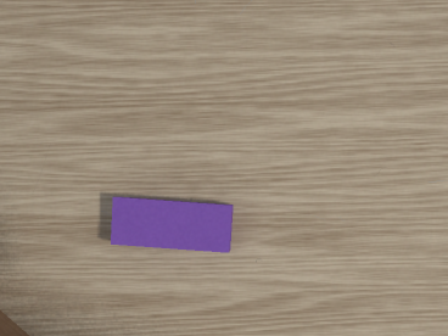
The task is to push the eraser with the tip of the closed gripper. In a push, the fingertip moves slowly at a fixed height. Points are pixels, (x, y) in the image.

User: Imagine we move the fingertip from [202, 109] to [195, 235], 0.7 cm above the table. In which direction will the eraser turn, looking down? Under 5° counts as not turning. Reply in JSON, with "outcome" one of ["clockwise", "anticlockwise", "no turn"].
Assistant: {"outcome": "clockwise"}
